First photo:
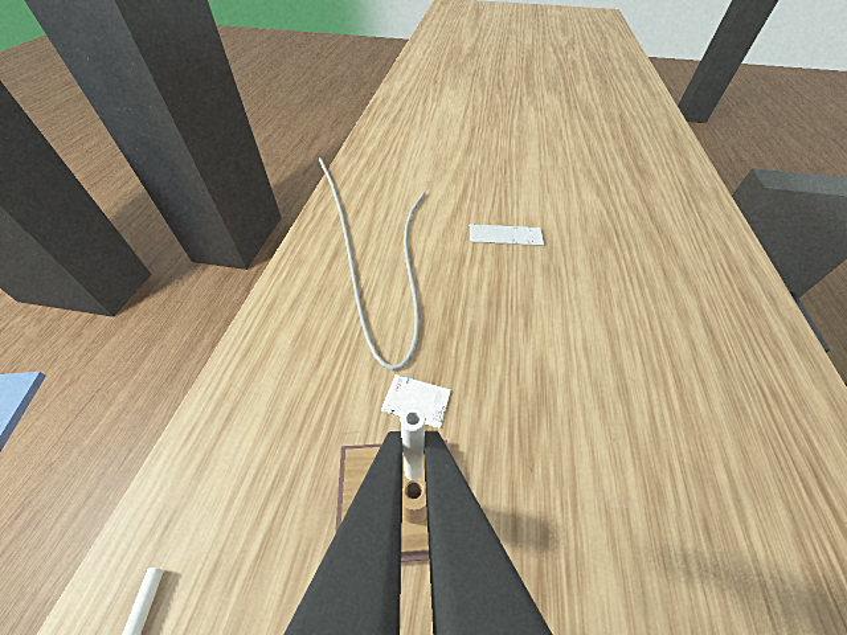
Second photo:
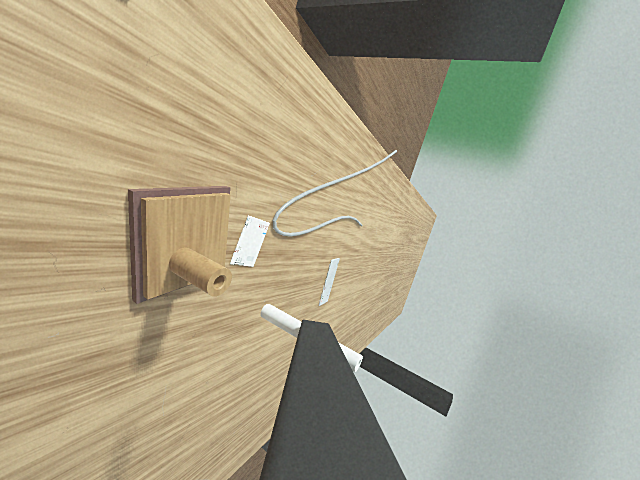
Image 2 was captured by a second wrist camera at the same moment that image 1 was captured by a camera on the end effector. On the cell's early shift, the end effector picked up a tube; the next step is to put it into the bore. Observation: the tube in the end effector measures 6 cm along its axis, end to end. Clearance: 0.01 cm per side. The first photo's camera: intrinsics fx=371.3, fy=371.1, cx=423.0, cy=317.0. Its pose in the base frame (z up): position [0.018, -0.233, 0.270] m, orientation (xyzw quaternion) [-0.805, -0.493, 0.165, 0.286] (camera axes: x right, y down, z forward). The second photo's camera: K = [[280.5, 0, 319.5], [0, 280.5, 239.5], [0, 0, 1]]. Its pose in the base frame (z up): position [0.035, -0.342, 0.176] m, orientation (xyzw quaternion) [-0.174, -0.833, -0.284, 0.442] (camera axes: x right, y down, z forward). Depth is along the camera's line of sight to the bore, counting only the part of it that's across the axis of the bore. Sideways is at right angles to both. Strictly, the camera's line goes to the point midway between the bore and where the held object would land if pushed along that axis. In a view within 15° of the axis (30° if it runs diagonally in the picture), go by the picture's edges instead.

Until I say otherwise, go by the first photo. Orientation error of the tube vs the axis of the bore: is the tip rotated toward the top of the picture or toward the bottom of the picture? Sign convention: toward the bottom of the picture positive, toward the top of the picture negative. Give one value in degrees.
0
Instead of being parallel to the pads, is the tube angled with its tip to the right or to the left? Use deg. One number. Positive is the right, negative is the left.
0
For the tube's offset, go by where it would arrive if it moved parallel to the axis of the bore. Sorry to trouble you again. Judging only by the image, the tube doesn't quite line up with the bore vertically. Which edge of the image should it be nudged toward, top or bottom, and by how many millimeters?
Top, 1.7 mm
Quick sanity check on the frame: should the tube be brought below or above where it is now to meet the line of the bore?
Above
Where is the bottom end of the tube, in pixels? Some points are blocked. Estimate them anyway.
(413, 471)
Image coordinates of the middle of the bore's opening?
(414, 490)
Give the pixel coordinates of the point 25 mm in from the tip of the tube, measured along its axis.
(413, 453)
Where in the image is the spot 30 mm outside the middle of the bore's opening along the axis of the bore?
(413, 474)
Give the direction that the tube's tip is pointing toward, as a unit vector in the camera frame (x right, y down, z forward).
[-0.02, 0.62, 0.78]
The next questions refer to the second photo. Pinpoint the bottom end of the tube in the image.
(265, 310)
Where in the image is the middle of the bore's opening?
(220, 282)
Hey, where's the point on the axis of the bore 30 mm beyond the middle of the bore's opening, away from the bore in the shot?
(254, 301)
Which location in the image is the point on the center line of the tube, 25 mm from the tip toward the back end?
(300, 330)
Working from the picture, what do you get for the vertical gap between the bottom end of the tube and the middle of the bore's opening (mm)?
40.7 mm
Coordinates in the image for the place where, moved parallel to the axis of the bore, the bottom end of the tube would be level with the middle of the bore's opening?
(217, 283)
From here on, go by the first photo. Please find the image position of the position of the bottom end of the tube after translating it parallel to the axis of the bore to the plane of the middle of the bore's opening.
(414, 493)
